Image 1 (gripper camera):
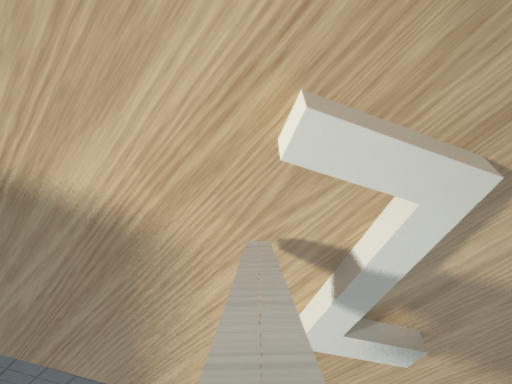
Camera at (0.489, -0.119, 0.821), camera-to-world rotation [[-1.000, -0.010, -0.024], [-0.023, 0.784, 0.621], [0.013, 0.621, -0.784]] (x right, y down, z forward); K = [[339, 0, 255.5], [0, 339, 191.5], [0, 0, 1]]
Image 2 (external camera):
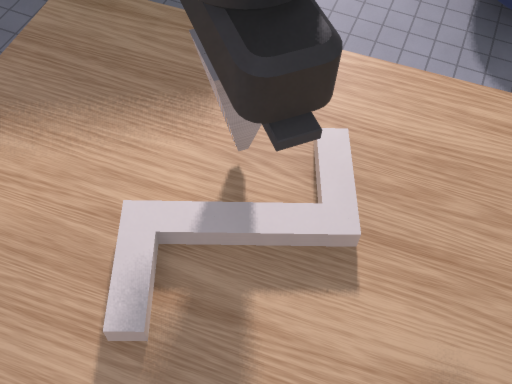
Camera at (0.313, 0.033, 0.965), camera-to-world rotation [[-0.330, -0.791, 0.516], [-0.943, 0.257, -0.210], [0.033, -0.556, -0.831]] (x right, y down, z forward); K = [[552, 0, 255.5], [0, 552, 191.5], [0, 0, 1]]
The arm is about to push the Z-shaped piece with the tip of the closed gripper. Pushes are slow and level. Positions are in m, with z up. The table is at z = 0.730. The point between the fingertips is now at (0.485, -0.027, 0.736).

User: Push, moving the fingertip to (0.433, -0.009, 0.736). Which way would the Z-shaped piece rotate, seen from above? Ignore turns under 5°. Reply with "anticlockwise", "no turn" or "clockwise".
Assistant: no turn
